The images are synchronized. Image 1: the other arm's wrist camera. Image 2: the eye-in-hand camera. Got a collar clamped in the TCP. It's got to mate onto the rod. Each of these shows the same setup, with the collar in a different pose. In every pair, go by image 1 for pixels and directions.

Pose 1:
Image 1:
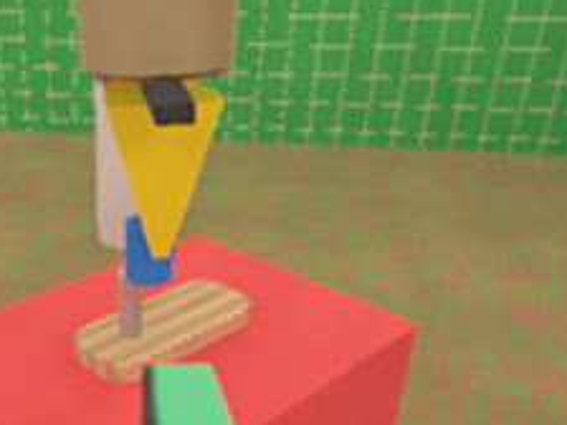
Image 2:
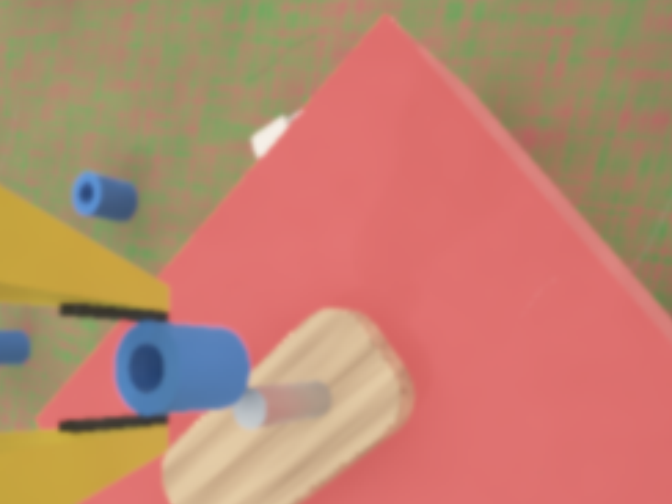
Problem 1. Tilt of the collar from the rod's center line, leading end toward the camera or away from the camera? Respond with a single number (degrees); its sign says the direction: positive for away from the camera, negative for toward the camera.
2.0
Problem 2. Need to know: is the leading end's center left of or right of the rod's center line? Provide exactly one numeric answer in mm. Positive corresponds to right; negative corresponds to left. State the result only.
7

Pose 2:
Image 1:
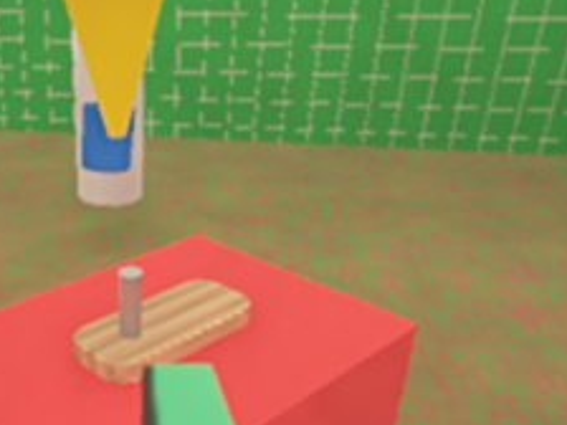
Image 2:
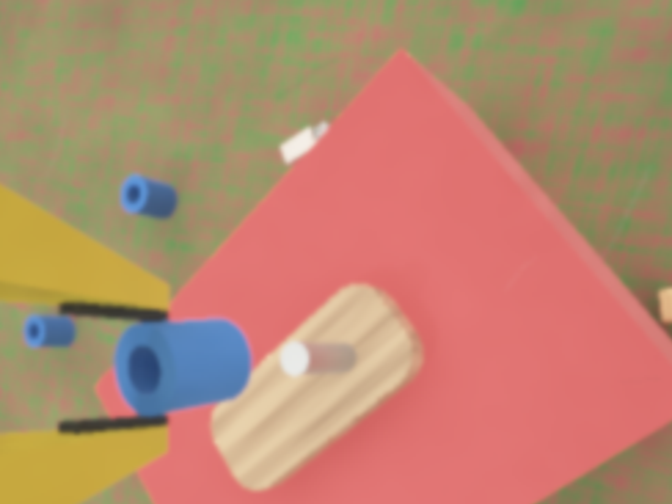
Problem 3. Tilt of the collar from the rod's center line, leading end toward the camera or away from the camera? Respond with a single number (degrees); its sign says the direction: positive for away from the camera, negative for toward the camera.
-4.7
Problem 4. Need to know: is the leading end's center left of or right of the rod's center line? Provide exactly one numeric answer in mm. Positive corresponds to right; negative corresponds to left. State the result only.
-9

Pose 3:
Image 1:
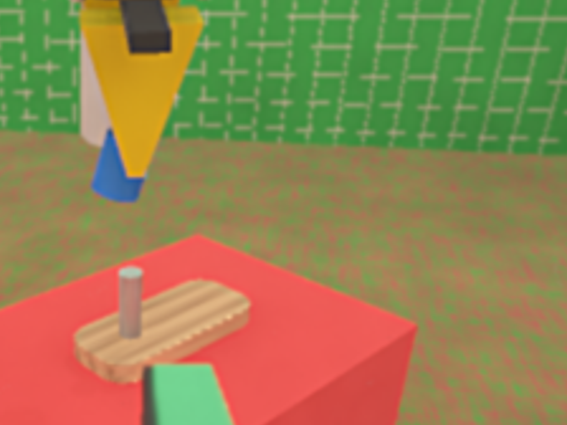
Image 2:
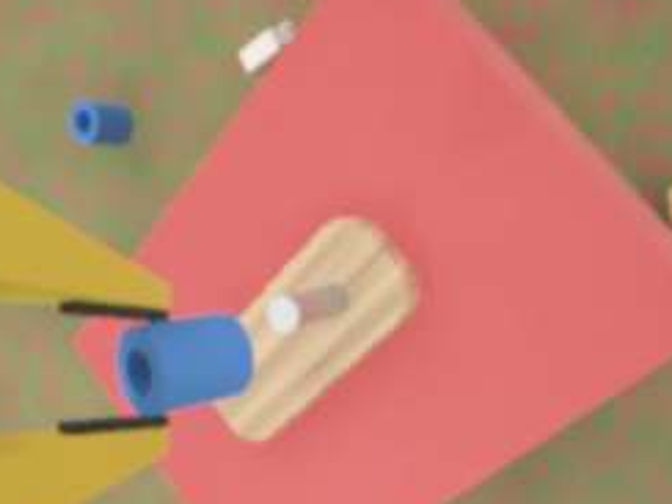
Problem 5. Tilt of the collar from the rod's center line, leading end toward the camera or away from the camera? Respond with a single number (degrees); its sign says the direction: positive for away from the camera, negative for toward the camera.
0.6
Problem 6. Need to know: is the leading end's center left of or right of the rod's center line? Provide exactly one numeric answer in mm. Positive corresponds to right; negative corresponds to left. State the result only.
-6

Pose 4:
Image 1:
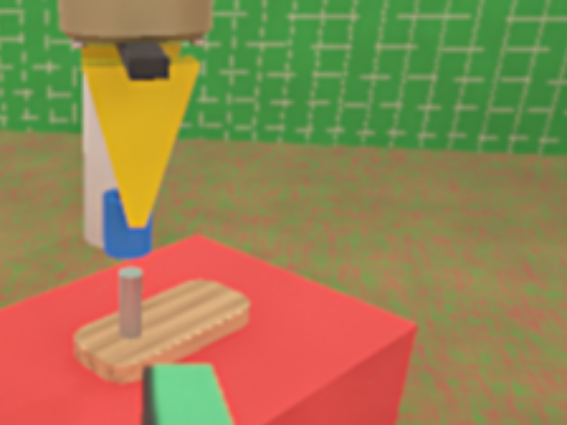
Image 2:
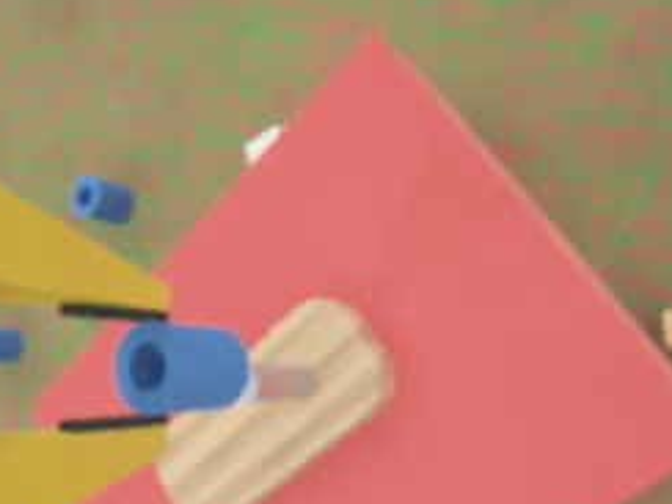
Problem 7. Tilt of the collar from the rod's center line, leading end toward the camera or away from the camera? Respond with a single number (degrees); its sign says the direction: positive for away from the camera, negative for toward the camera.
0.0
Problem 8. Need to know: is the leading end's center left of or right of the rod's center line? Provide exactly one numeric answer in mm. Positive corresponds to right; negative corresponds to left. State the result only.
-1
